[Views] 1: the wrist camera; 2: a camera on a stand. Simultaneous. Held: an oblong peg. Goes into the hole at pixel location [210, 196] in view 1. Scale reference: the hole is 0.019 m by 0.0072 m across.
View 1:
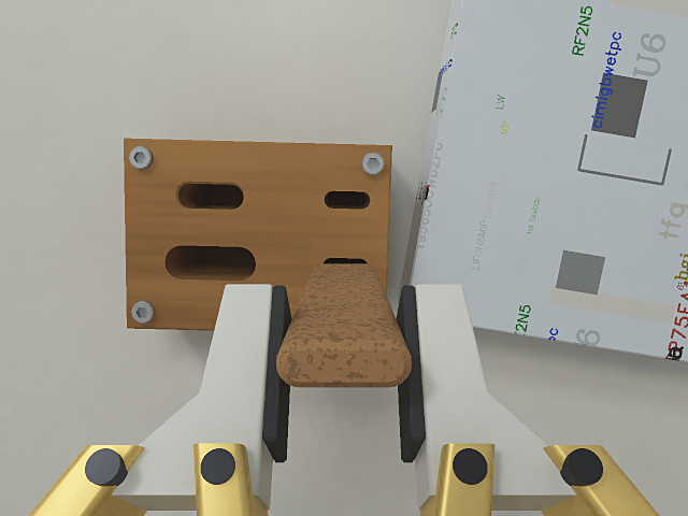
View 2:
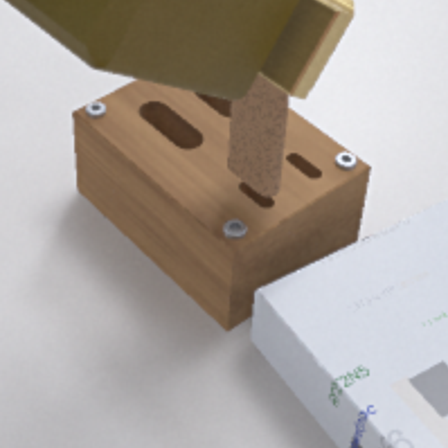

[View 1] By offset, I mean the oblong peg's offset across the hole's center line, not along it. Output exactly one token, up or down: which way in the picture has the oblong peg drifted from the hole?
down

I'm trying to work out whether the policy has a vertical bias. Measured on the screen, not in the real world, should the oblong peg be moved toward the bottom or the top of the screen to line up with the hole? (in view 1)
Top

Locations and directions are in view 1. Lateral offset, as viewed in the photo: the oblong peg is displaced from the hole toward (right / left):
Right

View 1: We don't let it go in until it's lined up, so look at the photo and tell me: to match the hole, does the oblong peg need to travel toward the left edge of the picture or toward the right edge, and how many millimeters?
Toward the left edge, 39 mm

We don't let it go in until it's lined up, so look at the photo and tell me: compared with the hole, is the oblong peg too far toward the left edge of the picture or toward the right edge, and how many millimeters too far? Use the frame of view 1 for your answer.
Toward the right edge, 39 mm
